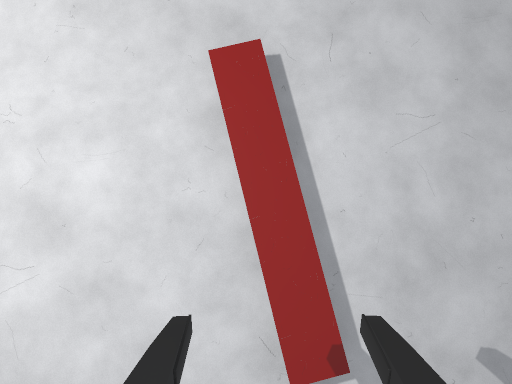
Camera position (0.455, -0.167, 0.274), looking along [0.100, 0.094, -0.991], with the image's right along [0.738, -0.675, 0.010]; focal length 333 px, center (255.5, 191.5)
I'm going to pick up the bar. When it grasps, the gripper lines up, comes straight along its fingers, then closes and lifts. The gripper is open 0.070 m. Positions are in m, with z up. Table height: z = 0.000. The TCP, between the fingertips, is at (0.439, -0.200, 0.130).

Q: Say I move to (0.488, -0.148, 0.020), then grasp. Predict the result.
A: It's held firmly, and lifts cleanly.
